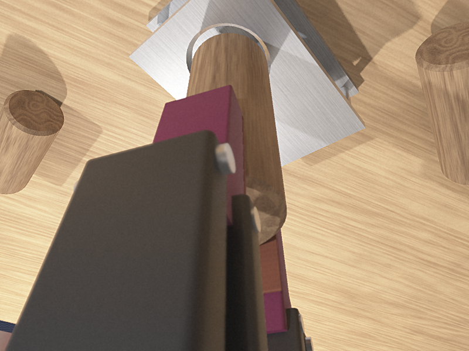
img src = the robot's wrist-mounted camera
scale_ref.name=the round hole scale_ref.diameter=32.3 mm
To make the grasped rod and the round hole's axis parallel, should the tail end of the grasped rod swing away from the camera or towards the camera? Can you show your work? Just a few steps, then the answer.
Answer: If it were straight, the grasped rod would be seen about 33° from end-on
It's seen about 28° from end-on
Its tail end leans 33 - 28 = 5° towards the camera, so its tip points away from the camera
So: away
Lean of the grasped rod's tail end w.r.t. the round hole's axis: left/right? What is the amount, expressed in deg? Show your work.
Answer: Tip at [229, 68]
10 mm back along its center line: [229, 80]
If it were straight, that would be at [226, 81]
The difference has a component of 2.3 px right
At about 2.5 px/mm, that's 2.3 / 2.5 = 0.9 mm
Its tail end leans asin(0.9 / 10) = 5° that way, so its tip points left
So: right, 5°
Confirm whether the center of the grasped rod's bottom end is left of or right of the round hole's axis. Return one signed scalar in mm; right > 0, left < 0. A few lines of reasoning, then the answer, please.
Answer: Tip at [229, 68], round hole at [228, 64]
Gap along the axis ≈ 2.9 mm
Pushed straight in, it lands at [230, 64]
Its miss has a component of 2.2 px right
Scale that way ≈ 2.36 px/mm
Offset = 2.2 / 2.36 = 0.9 mm
So: 0.9
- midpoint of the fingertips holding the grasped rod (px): [230, 167]
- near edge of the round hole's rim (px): [235, 29]
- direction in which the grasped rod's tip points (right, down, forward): [0.00, -0.70, 0.72]
